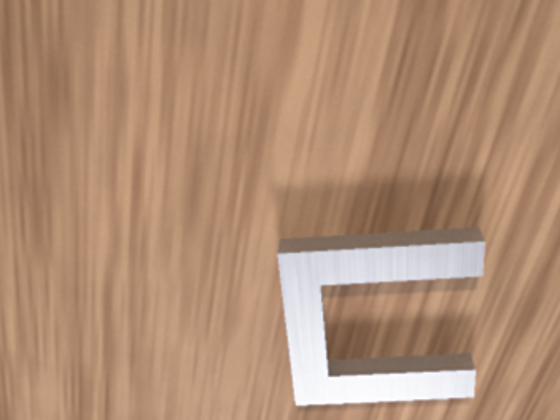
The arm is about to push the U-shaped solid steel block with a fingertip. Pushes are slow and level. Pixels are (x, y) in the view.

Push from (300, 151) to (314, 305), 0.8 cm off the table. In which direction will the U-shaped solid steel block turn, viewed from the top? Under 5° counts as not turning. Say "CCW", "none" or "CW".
CCW

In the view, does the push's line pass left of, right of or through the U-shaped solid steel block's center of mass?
Left of it

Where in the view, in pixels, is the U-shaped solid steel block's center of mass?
(363, 322)

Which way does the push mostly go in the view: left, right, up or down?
down
